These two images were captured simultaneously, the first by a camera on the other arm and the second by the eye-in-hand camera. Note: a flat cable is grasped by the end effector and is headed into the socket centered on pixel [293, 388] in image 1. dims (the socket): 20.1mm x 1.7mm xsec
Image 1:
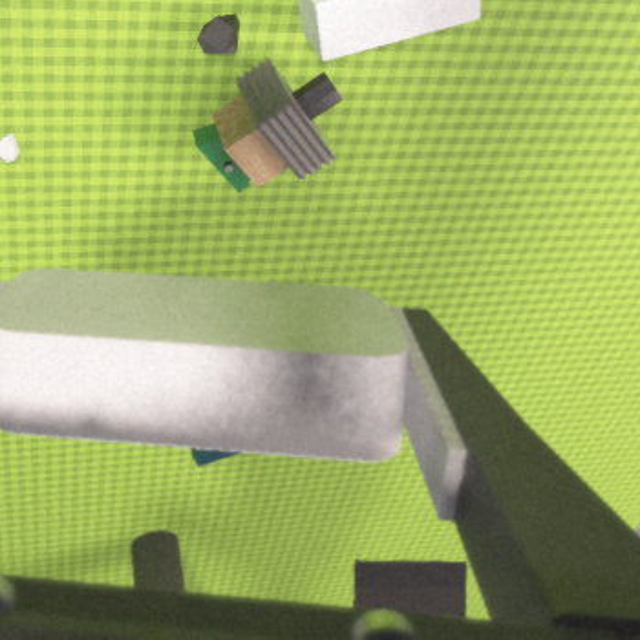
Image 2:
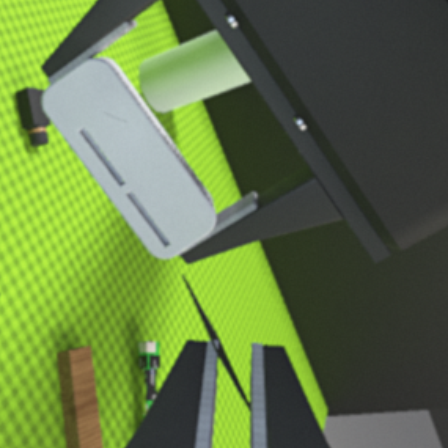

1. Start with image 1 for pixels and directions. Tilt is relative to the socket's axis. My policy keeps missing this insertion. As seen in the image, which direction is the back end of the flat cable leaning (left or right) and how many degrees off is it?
Right, 2 degrees
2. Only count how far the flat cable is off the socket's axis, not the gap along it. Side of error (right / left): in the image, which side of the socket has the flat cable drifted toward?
Right
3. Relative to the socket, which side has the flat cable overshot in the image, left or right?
Right
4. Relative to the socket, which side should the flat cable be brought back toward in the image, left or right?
Left
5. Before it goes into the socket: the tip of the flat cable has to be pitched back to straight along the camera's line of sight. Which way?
Toward the lens
